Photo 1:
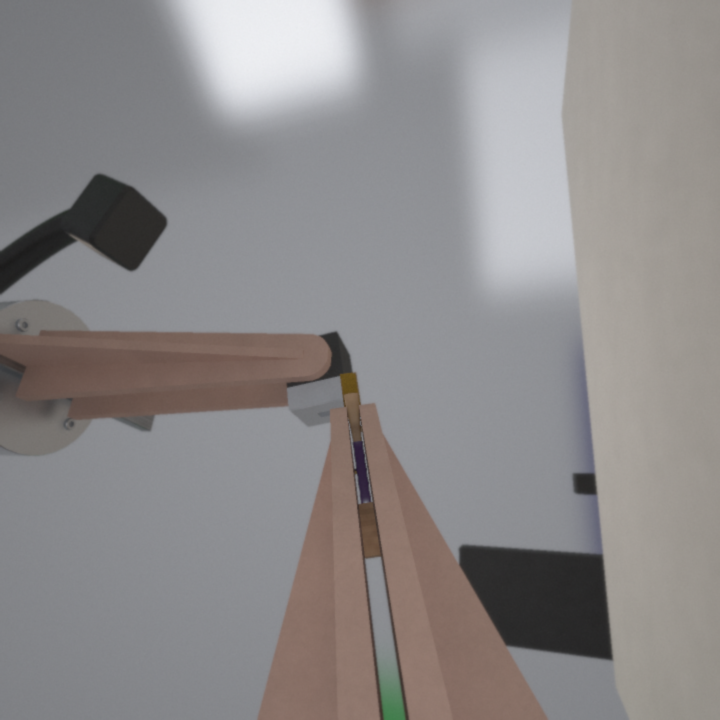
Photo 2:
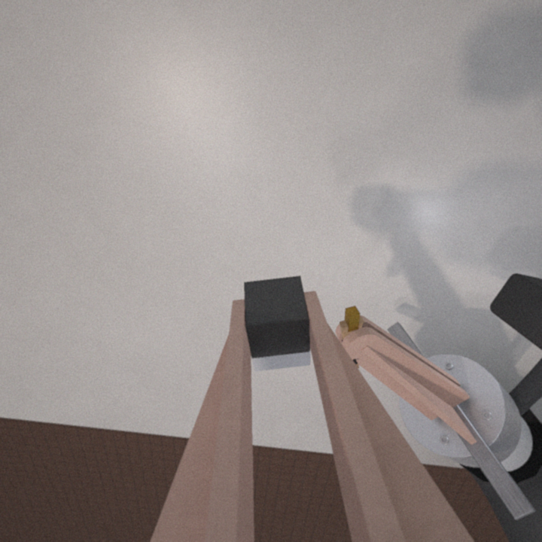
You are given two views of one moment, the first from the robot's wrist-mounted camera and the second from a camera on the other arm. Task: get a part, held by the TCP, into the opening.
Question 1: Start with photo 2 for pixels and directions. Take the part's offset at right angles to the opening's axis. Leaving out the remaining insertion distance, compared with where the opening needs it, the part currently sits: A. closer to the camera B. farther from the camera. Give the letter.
B
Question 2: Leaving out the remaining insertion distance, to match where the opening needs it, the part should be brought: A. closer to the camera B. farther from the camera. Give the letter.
A
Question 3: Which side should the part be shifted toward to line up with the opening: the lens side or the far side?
the lens side
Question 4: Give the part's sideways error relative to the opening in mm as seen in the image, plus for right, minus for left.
+26.4 mm
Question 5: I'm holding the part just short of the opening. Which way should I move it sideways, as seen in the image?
Left.
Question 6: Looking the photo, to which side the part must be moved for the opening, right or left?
Left
